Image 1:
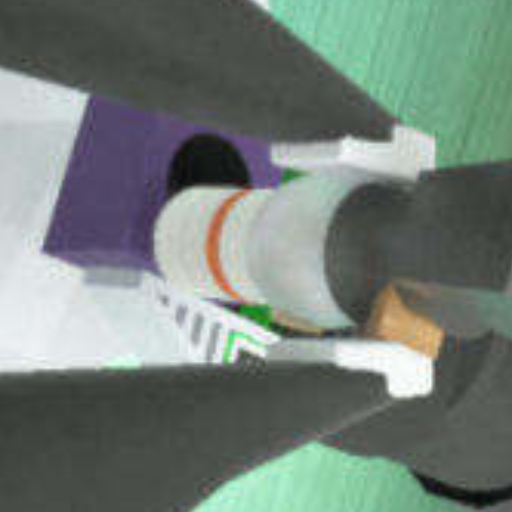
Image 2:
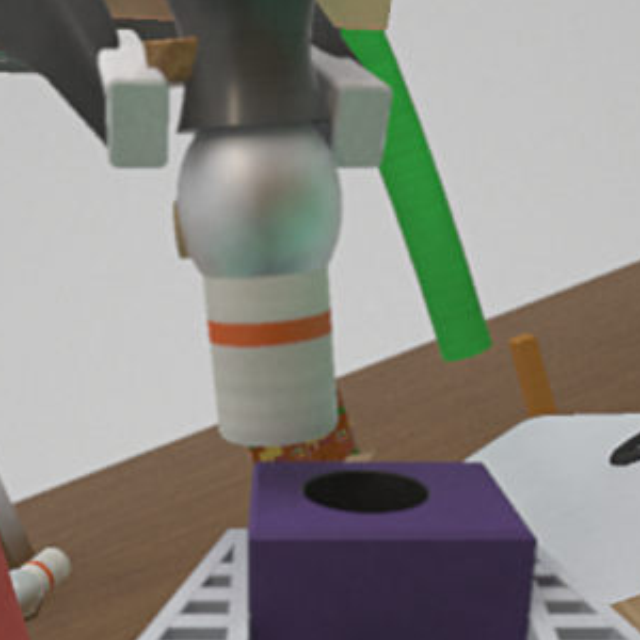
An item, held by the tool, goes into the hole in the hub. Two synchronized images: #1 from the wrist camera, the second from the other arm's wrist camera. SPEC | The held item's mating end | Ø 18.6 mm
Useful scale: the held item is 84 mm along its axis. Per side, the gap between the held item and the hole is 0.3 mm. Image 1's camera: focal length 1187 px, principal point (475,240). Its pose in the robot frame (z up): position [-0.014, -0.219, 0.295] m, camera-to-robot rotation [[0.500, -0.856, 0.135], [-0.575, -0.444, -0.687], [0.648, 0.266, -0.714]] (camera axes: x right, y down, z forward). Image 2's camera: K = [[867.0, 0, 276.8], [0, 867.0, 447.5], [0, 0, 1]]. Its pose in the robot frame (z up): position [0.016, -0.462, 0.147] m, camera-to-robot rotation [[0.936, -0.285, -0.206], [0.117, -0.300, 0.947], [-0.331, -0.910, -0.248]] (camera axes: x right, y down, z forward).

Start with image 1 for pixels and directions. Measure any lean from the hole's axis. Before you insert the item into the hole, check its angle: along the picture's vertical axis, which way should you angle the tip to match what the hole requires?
Down
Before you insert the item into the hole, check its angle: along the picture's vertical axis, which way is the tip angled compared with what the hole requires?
Up
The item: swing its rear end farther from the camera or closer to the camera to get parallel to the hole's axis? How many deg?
farther, 2 degrees
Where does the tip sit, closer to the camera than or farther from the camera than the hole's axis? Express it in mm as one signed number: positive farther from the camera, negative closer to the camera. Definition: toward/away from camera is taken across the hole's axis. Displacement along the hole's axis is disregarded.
-10.6
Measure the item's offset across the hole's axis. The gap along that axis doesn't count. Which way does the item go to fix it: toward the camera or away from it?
Away from the camera, 10.6 mm.
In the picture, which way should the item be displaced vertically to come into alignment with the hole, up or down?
Up
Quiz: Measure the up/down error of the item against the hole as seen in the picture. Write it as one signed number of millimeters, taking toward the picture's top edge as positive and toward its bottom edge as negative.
-9.7 mm
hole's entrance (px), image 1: (211,185)
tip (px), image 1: (197,241)
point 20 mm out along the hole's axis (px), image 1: (284,178)
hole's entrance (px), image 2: (365,489)
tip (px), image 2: (278,428)
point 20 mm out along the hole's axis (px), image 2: (369,361)
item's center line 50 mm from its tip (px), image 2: (249,83)
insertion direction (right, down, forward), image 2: [0.00, 0.95, 0.30]
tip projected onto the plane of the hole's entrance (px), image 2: (278,477)
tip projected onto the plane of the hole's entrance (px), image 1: (168,243)
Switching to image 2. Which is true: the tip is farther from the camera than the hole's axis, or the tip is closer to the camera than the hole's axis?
farther
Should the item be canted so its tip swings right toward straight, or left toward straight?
Left
